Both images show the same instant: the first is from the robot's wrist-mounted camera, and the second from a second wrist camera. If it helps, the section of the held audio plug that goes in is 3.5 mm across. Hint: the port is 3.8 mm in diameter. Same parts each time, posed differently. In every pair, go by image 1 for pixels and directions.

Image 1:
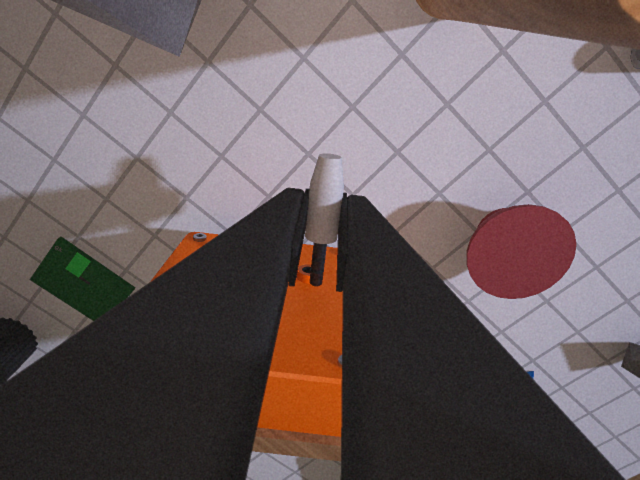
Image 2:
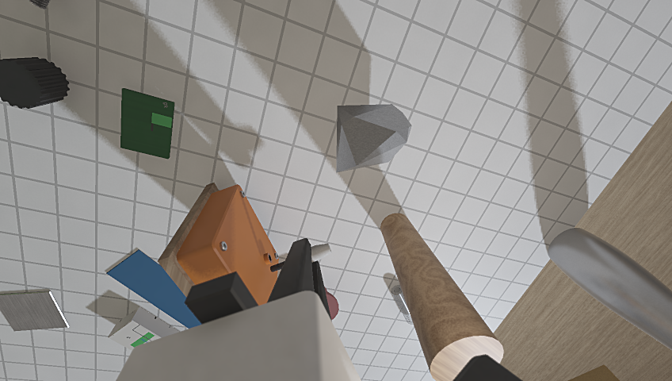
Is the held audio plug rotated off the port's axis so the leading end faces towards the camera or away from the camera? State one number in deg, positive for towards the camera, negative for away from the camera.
+2

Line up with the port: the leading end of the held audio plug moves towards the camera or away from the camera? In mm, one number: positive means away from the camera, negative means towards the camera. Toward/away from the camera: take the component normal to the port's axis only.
+7.4
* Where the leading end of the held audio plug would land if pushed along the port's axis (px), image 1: (315, 284)
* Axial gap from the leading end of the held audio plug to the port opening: 0.2 mm

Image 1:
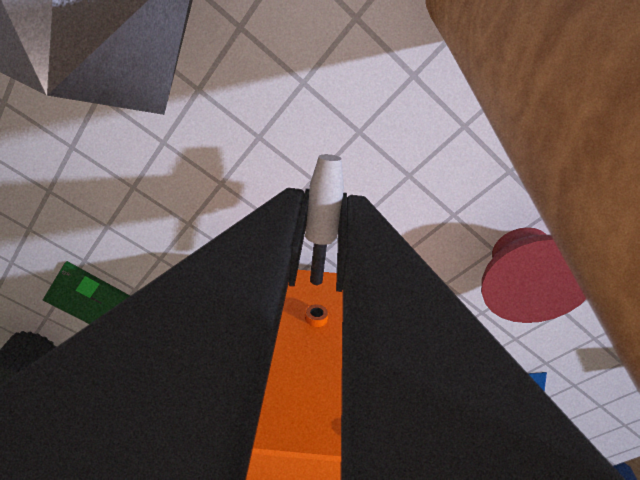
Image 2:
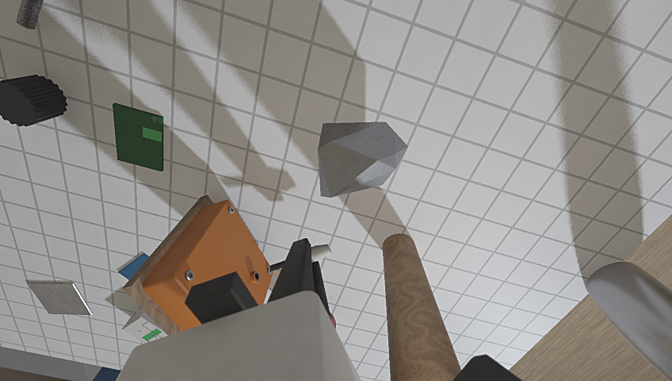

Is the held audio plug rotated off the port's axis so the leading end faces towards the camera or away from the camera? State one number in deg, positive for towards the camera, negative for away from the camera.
+9

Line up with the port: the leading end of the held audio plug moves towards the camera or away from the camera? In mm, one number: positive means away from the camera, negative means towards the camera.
-2.6
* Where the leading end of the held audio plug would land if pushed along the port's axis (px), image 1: (314, 305)
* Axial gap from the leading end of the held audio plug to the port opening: 8.5 mm

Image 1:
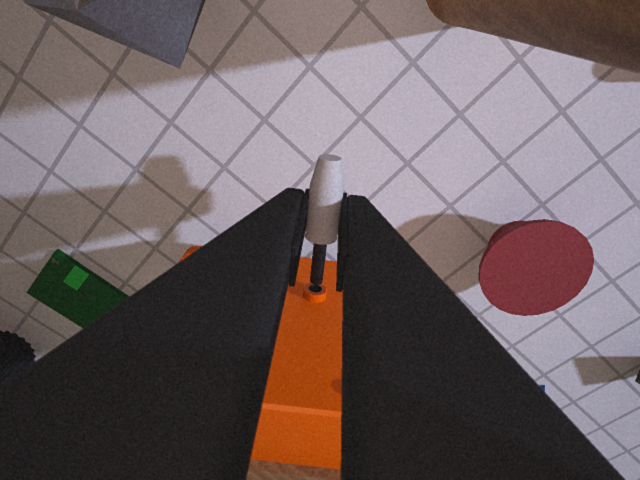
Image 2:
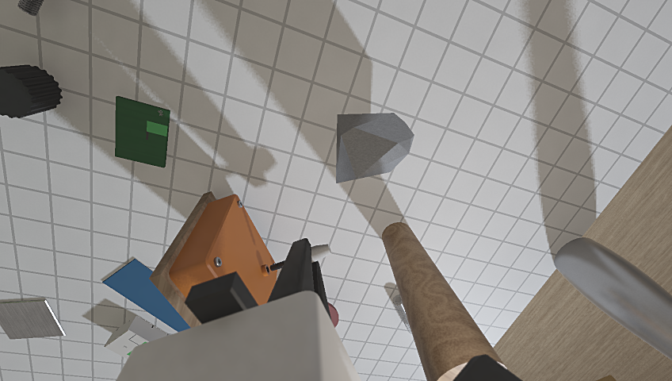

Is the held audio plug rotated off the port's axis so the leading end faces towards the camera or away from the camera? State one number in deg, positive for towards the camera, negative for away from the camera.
0

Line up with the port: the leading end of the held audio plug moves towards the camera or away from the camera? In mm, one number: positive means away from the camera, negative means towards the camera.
0.0
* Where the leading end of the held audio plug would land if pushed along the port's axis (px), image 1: (315, 288)
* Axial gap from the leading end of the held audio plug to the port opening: 1.9 mm

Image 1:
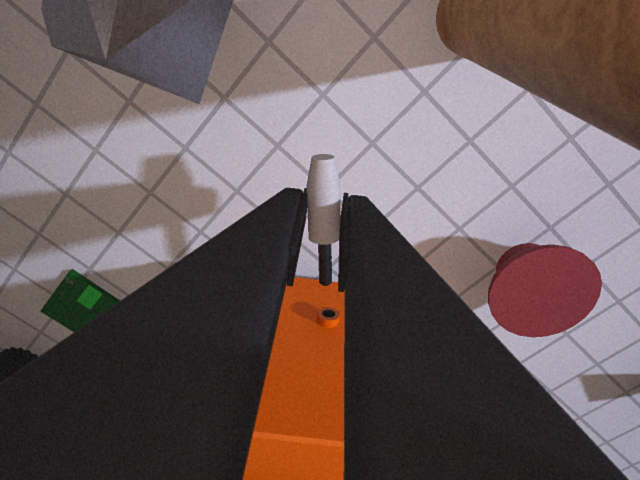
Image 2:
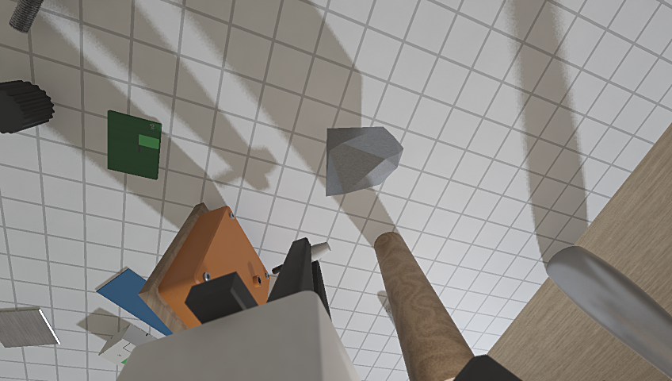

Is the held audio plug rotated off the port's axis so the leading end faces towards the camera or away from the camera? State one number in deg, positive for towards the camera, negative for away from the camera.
0

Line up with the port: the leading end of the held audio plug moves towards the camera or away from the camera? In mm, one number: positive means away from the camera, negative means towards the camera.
-0.9
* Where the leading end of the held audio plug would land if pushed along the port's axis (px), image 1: (322, 310)
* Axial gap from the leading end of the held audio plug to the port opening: 9.1 mm
